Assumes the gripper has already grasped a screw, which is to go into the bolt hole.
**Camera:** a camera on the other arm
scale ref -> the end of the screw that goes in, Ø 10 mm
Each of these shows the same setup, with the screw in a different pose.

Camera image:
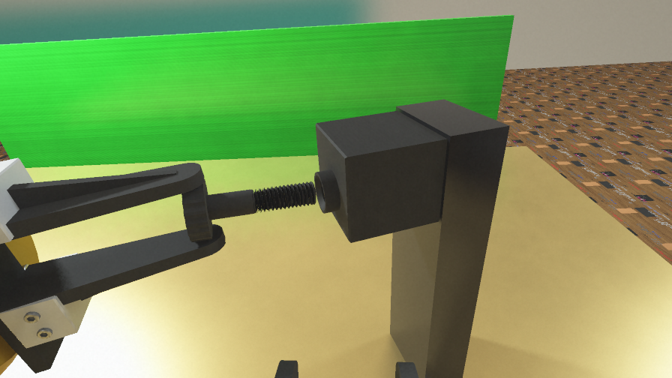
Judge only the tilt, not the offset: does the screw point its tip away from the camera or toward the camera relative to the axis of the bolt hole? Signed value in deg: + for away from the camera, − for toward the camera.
2

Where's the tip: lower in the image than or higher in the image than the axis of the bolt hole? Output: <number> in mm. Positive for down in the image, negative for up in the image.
-0.5

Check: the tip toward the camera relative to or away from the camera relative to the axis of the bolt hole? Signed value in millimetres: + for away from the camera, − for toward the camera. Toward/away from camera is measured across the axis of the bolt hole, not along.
-2.6

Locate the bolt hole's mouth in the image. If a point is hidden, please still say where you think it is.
(319, 192)

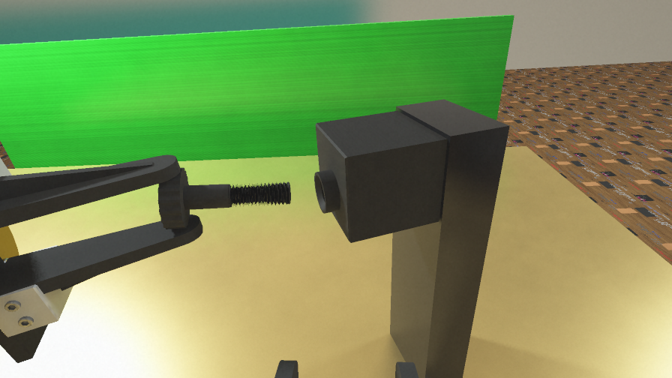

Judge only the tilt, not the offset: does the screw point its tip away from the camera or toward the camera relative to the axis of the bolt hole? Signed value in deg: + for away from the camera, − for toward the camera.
0

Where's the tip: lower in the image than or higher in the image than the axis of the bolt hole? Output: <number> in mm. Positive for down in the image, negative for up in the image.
-2.5

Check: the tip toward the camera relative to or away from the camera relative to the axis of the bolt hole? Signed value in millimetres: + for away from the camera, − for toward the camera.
4.3

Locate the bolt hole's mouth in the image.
(319, 192)

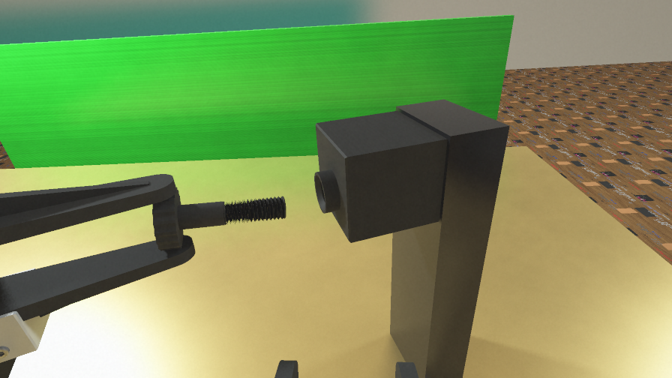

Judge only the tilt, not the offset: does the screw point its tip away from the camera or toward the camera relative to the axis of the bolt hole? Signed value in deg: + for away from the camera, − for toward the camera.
4

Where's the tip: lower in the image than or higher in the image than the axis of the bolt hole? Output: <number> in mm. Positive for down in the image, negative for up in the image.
3.0

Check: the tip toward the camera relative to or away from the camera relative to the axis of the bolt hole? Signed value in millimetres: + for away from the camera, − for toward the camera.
5.5

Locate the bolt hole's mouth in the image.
(319, 192)

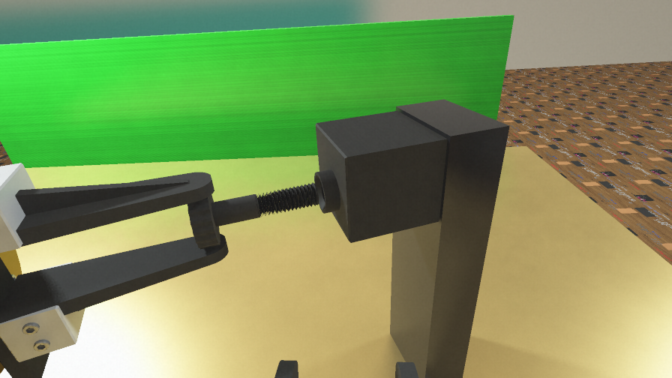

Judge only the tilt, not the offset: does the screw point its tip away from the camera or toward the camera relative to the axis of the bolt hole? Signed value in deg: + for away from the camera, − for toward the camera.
0

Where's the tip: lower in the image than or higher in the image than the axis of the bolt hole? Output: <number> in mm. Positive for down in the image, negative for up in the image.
0.0

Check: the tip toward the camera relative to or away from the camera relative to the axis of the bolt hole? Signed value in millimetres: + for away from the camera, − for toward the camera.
-0.4

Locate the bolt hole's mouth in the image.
(319, 192)

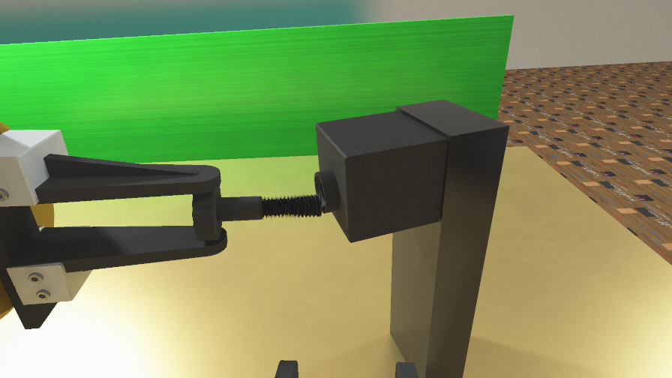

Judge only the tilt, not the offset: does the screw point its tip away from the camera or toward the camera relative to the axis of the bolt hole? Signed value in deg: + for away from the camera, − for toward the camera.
-4

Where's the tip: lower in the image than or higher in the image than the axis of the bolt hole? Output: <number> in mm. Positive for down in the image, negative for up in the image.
5.2

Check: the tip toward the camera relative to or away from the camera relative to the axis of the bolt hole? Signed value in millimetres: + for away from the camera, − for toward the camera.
-0.3

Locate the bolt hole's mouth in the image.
(319, 192)

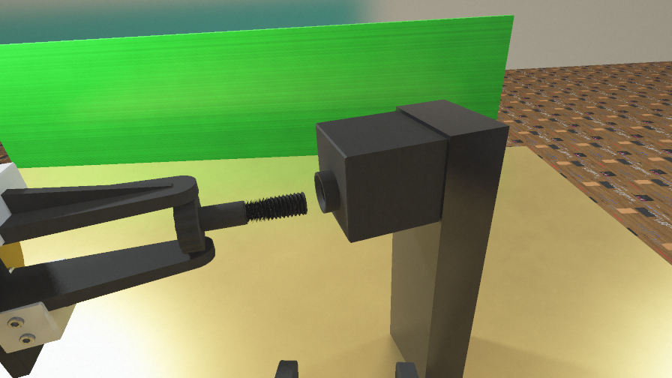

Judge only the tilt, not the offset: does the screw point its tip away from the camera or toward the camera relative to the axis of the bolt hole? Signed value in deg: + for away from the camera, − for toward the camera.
2

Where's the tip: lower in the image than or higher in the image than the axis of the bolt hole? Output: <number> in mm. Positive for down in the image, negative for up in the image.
2.9

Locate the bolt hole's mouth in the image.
(319, 192)

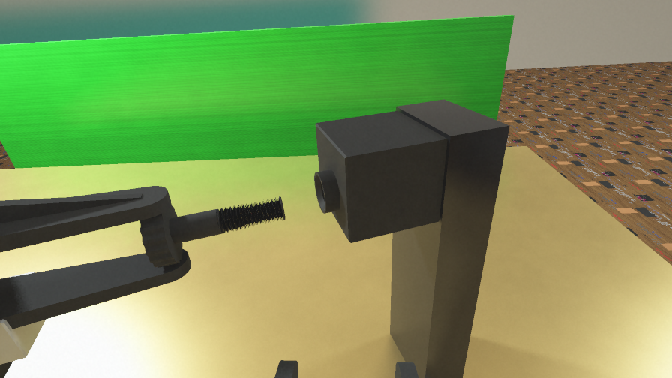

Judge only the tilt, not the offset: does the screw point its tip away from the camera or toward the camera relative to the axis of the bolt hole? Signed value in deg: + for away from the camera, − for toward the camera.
-2

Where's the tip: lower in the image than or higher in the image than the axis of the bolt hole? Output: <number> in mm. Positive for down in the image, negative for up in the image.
3.1

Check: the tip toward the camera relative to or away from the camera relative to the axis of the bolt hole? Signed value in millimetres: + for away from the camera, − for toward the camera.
-5.0

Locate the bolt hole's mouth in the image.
(319, 192)

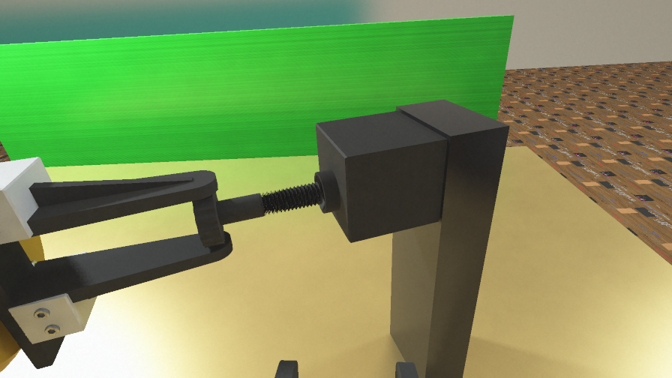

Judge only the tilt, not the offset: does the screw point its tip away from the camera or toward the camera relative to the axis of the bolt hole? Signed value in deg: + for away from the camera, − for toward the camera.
0

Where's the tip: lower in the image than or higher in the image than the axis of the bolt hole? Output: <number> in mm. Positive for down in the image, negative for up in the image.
0.0

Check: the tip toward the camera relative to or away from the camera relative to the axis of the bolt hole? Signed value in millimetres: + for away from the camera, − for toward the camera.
0.0

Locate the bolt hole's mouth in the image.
(319, 192)
